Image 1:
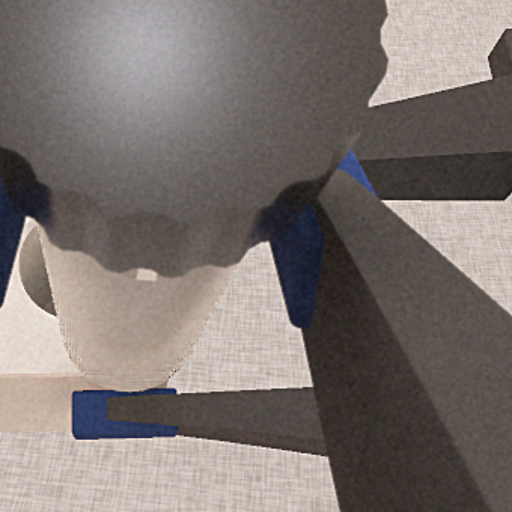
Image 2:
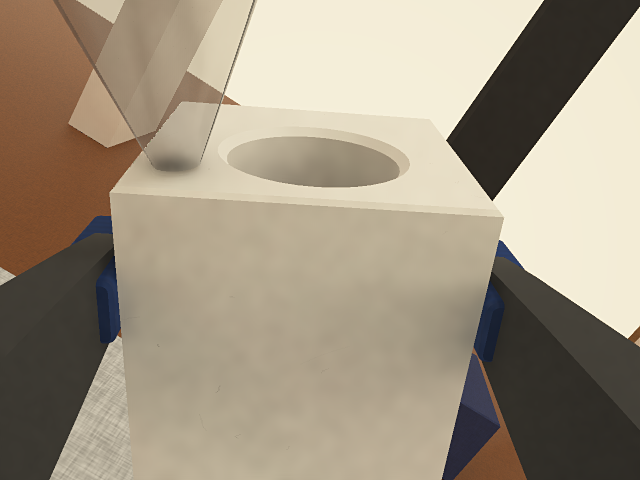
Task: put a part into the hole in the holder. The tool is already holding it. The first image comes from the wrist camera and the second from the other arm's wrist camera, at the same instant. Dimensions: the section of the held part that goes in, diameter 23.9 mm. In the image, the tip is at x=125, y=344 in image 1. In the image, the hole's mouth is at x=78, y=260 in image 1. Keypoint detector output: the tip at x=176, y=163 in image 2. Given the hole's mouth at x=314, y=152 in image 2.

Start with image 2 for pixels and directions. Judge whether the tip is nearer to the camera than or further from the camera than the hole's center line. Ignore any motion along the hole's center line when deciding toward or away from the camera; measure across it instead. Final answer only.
Nearer
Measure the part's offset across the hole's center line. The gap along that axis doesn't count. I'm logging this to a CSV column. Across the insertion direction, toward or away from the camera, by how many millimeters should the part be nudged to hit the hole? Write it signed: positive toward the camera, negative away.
-8.1
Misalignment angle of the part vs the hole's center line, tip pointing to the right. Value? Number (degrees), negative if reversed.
4.2
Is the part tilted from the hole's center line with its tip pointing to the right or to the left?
Right
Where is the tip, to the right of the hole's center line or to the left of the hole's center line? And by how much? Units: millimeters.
Left, 18.2 mm
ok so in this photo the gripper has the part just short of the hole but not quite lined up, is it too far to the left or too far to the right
too far to the left
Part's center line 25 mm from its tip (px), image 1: x=129, y=317
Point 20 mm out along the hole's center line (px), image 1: x=76, y=223
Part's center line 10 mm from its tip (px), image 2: x=168, y=82
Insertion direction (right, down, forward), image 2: [-0.08, 0.89, 0.45]
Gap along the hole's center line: 0.3 mm
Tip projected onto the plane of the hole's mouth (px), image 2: x=176, y=166
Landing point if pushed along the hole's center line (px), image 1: x=125, y=344
